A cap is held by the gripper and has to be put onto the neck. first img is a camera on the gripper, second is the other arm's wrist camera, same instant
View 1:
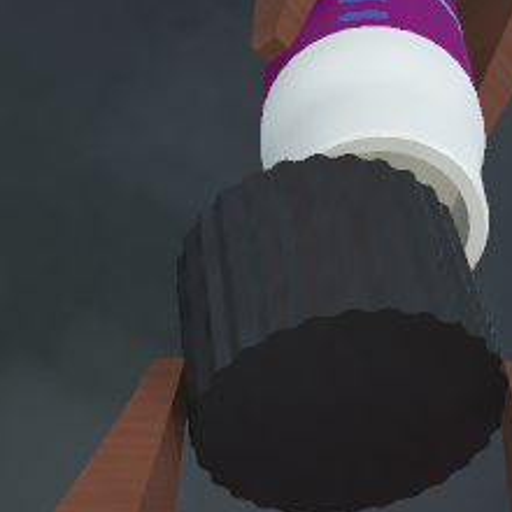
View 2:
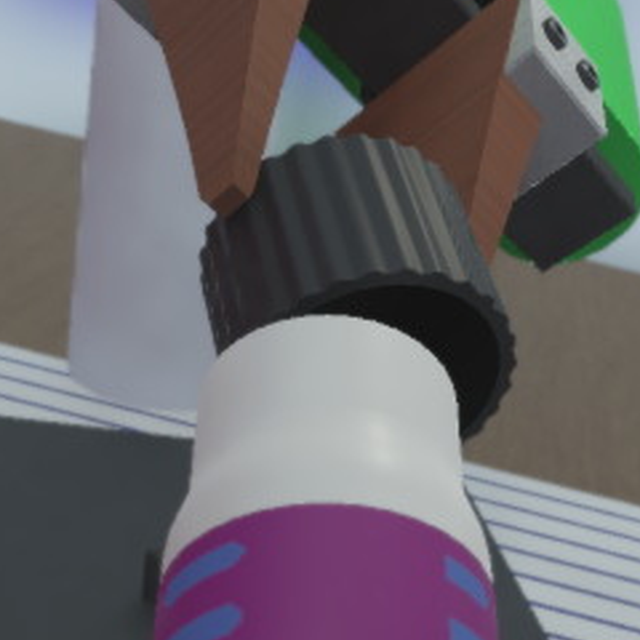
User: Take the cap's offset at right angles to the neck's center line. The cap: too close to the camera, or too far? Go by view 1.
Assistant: Too close
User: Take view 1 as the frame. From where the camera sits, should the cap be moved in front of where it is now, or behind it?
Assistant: behind
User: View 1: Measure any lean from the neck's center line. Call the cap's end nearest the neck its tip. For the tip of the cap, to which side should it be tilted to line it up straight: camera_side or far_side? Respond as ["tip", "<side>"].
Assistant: ["tip", "far_side"]
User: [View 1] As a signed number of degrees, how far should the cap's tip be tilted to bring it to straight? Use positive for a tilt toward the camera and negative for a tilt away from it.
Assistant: -9°
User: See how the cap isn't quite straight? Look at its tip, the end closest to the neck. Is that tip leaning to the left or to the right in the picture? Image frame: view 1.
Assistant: Left
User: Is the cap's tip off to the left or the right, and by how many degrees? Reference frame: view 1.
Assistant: The left, 8°
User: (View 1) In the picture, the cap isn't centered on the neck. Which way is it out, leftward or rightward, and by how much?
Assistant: Leftward, 7 mm
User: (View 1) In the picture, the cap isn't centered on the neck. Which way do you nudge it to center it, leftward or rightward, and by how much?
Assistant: Rightward, 7 mm
